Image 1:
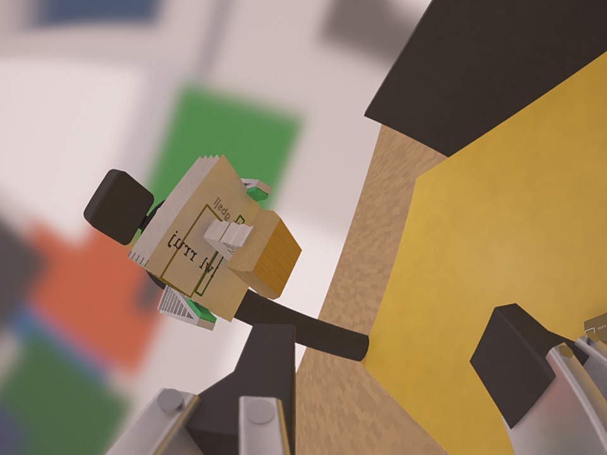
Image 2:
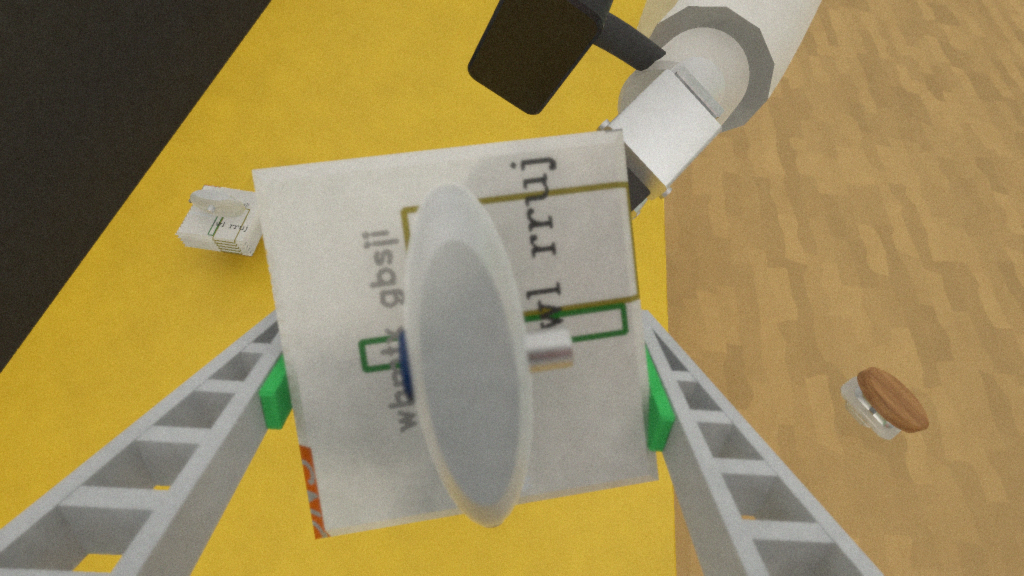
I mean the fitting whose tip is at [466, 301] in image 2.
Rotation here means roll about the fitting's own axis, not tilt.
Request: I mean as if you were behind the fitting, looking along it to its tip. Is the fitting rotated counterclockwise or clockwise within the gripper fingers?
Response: counterclockwise
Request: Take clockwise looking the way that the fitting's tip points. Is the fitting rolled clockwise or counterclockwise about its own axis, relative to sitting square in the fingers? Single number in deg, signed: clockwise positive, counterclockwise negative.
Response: -12
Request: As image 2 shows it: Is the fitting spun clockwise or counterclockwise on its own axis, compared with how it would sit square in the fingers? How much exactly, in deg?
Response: 12° counterclockwise
